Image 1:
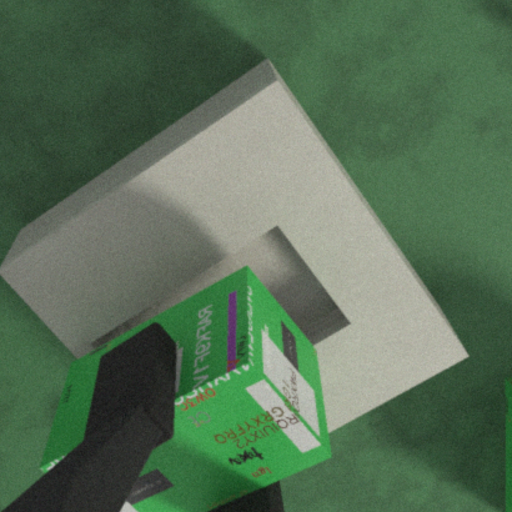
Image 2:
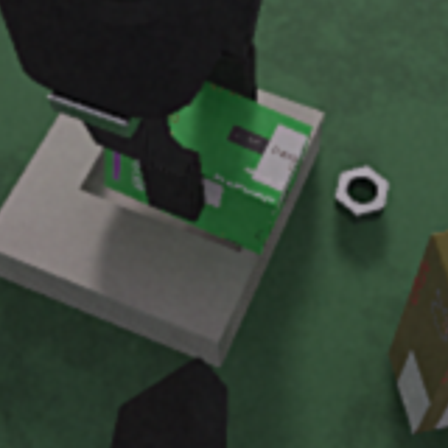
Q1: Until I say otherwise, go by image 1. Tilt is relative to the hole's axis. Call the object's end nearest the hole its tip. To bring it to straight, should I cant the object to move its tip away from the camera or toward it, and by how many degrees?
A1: Tip away from the camera, 6°
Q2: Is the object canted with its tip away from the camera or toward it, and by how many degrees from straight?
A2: Tip toward the camera, 6°
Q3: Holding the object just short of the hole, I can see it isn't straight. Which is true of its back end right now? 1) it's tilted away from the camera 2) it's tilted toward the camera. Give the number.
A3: 1
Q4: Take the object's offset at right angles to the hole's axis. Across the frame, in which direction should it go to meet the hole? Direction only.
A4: right
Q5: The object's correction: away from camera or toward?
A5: Toward the camera.
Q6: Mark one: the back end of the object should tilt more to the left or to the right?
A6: right
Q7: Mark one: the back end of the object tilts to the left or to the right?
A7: left
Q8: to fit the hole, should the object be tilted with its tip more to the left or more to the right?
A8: left
